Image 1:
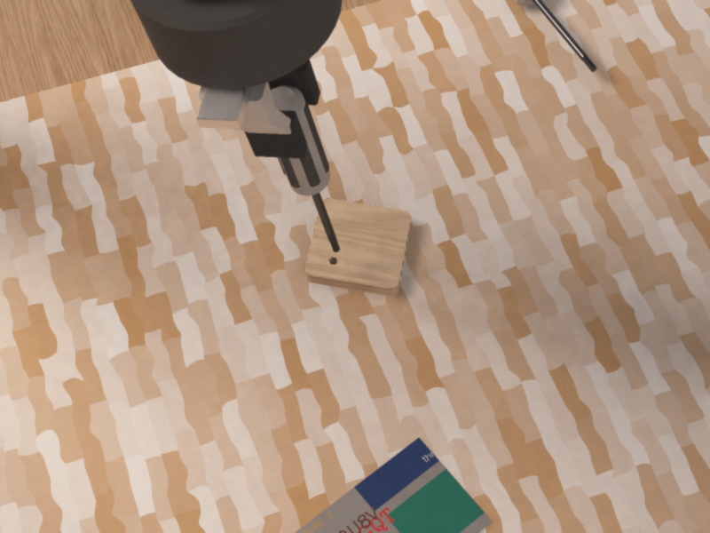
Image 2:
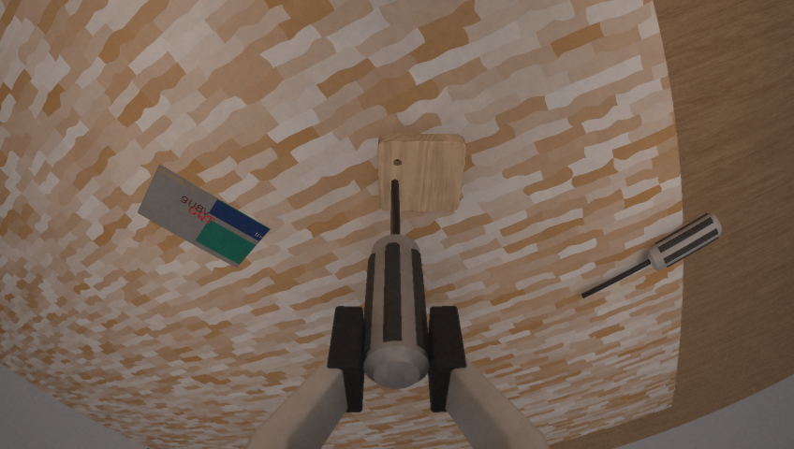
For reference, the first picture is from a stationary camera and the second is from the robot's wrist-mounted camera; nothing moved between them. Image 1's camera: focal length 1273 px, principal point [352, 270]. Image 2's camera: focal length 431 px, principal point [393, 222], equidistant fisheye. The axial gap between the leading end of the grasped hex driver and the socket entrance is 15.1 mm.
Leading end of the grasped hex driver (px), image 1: [336, 249]
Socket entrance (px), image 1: [333, 260]
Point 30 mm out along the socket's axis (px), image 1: [333, 232]
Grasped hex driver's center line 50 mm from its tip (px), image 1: [316, 195]
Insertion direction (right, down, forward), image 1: [-0.01, 0.47, 0.88]
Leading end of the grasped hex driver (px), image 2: [395, 182]
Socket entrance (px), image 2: [397, 162]
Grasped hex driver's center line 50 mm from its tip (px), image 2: [395, 235]
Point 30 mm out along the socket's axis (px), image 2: [397, 198]
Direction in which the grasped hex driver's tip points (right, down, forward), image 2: [0.00, -0.53, 0.85]
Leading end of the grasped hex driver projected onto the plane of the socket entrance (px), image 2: [395, 165]
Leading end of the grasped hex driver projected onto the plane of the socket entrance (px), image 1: [336, 263]
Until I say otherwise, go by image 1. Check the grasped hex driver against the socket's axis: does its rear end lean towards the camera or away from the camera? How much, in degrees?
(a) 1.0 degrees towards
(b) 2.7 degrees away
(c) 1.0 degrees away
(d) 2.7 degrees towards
b
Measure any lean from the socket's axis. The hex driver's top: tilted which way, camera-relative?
Away from the camera.
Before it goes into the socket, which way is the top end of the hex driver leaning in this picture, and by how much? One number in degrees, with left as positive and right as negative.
11.3°
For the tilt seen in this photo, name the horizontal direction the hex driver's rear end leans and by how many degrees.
Left, 11.3°
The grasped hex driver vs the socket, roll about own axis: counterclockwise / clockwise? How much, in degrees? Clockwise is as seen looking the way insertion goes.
Hard to tell from this view: somewhere between 14.0 degrees clockwise and 16.0 degrees counterclockwise. A closer look or another angle would help.
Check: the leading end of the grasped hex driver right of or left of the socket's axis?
Right
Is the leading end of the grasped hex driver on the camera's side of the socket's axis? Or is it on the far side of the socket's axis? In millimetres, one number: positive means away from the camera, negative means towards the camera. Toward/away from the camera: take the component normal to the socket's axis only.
-1.5
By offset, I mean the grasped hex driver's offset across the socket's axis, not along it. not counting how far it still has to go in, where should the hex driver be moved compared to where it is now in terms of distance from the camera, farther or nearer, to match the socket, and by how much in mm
farther, 1.5 mm
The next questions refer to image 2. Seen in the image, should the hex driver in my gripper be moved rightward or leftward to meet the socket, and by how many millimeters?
Rightward, 1.2 mm
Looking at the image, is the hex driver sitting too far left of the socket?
Yes
